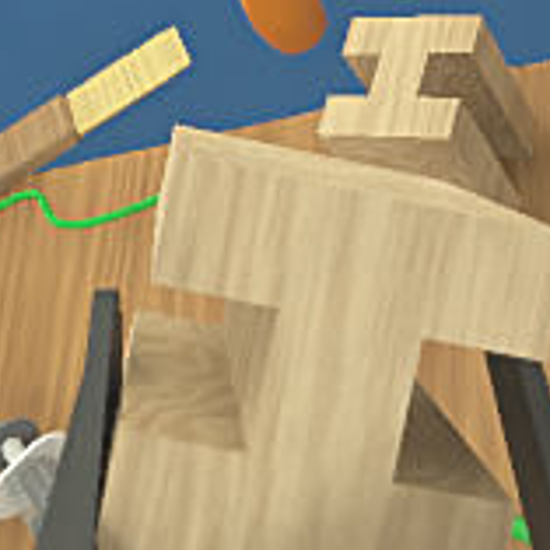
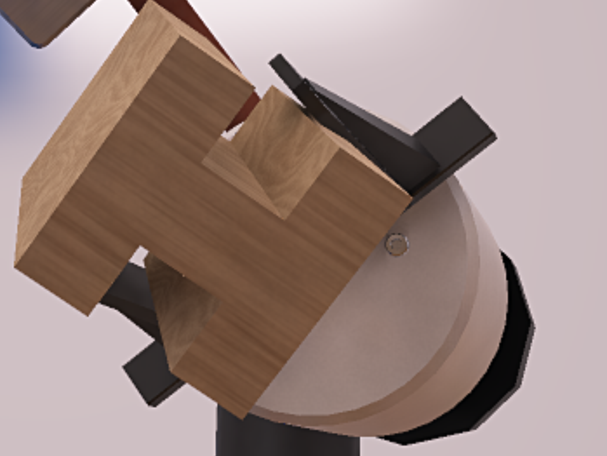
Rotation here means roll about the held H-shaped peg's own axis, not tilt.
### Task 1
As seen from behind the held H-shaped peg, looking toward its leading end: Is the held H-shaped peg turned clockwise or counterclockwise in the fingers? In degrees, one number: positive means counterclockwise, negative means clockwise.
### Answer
-14

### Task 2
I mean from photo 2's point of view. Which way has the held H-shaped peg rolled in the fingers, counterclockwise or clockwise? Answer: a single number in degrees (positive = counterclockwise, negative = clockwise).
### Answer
14
